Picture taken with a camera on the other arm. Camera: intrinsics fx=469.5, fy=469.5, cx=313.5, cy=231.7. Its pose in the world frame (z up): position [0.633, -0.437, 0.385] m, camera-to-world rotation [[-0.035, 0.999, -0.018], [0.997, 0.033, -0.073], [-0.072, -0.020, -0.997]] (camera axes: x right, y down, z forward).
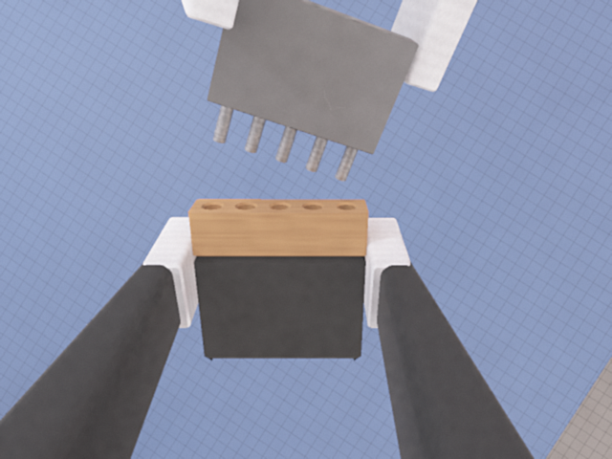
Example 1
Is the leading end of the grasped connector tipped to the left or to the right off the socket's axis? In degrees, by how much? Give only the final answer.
18 deg left
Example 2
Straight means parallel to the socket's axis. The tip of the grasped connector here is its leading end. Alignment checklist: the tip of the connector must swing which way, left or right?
right
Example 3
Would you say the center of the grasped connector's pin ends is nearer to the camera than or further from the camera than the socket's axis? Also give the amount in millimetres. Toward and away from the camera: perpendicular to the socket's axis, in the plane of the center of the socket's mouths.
11.1 mm further
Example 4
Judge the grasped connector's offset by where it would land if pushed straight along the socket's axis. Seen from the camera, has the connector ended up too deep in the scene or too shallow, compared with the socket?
Too deep
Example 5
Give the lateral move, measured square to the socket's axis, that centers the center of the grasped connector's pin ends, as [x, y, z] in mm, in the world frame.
[4.6, 1.0, 10.0]
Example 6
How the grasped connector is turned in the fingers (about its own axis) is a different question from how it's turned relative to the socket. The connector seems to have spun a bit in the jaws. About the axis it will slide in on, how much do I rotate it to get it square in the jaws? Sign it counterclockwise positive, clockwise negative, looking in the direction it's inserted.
16°
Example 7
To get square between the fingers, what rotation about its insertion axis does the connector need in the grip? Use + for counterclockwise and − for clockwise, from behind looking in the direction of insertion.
16°
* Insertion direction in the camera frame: [0.00, 0.92, 0.40]
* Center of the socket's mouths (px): (279,205)
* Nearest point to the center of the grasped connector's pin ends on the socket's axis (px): (278,172)
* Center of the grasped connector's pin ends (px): (281,159)
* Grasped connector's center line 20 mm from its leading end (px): (305,83)
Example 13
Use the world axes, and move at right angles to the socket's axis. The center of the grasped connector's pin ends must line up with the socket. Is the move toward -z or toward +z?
+z
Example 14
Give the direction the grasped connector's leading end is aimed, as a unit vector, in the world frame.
[0.83, -0.32, -0.46]
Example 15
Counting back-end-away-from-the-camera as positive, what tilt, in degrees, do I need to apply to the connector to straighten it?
7 degrees
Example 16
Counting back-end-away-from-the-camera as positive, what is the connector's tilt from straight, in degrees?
-7 degrees
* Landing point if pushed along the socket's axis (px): (282,191)
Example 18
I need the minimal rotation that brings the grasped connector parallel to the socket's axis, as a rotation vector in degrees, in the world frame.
[8, -4, 17]
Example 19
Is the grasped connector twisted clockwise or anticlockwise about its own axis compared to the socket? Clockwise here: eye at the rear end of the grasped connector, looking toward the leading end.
Anticlockwise
